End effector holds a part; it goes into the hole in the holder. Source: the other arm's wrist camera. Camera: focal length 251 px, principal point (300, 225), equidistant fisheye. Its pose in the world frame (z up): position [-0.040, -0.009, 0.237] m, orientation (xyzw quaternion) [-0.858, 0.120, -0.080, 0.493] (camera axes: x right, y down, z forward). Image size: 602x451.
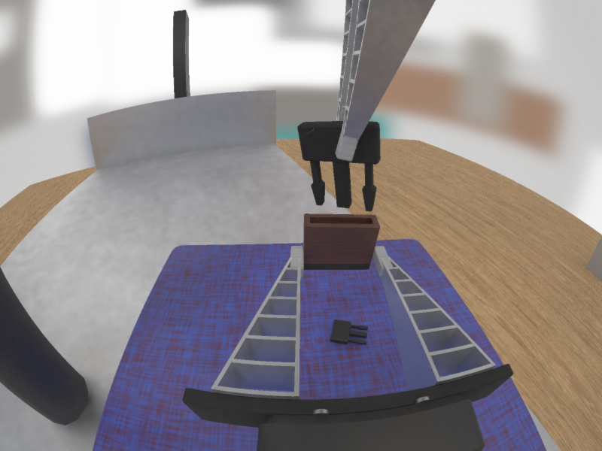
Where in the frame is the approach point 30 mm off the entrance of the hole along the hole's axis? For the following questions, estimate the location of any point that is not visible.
(347, 173)
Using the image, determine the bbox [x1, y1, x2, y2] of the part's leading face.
[315, 200, 373, 211]
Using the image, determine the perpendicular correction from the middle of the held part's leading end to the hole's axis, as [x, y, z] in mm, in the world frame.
[-1.7, -2.4, -0.4]
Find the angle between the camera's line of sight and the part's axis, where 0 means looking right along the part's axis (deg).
57°
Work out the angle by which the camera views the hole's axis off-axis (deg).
55°
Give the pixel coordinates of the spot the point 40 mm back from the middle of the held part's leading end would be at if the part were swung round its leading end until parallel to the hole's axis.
(351, 138)
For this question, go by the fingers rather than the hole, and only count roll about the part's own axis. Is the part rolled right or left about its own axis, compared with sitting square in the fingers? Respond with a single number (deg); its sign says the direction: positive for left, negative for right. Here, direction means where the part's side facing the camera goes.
+24
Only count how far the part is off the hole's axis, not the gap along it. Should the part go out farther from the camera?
No
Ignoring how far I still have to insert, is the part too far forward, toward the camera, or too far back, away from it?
It's too far back.
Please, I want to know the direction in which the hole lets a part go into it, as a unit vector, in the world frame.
[0.04, 0.12, -0.99]
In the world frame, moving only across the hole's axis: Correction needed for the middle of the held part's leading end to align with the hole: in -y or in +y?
-y
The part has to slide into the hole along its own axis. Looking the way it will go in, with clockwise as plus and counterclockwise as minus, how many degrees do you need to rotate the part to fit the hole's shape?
-24°
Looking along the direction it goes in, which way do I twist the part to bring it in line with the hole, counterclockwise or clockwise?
Twist it 24° counterclockwise.
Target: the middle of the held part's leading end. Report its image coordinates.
(344, 205)
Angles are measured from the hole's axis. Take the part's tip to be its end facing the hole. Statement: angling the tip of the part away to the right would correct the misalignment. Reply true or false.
false
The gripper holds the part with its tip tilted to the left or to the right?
The tip is tilted to the right.
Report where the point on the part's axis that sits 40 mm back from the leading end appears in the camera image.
(338, 138)
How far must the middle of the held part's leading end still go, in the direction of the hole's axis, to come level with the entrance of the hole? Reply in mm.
8.4 mm
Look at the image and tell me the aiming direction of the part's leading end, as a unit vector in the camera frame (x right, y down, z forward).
[0.15, 0.79, 0.59]
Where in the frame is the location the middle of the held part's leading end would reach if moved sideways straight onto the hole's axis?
(343, 208)
